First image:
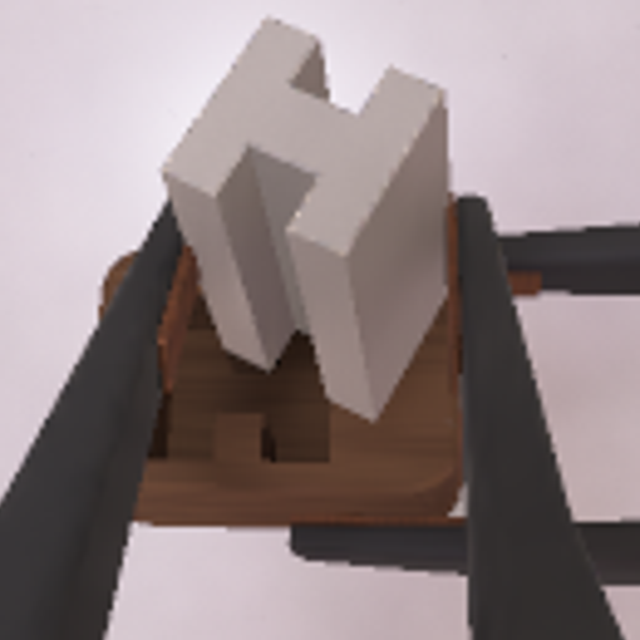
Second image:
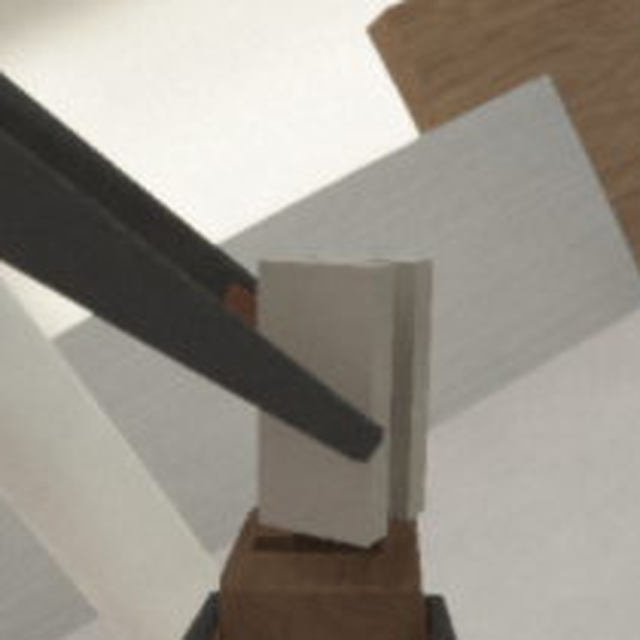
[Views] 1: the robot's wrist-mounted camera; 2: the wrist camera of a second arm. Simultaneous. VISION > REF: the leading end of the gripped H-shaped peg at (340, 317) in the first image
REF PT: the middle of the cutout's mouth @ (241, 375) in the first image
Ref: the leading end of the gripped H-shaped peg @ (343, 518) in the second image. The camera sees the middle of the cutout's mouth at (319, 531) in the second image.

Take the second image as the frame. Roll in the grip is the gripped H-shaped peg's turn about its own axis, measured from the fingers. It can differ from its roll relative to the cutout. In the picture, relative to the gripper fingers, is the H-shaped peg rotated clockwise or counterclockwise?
It's rotated clockwise.
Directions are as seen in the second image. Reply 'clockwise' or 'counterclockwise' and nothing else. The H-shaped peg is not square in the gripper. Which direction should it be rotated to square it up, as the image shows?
counterclockwise
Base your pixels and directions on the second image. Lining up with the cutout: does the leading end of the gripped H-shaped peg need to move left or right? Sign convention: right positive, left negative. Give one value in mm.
-4.3
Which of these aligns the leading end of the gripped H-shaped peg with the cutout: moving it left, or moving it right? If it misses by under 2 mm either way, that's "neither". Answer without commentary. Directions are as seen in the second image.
Left
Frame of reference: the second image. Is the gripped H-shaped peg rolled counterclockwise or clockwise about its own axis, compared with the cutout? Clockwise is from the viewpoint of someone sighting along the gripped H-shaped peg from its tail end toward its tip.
Clockwise
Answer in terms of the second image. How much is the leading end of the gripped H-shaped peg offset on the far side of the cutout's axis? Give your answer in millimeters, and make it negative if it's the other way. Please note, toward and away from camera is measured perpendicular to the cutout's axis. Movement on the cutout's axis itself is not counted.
-13.4
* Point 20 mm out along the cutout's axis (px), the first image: (216, 312)
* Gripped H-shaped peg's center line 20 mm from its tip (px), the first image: (325, 242)
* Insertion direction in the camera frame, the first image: [0.04, 0.61, 0.79]
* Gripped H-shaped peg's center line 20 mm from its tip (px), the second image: (345, 405)
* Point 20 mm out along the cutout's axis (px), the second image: (318, 428)
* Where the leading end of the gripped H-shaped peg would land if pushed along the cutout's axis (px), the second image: (343, 556)
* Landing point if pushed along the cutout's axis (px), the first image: (345, 339)
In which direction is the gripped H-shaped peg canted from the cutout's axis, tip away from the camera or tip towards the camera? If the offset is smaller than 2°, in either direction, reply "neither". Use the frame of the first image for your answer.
neither
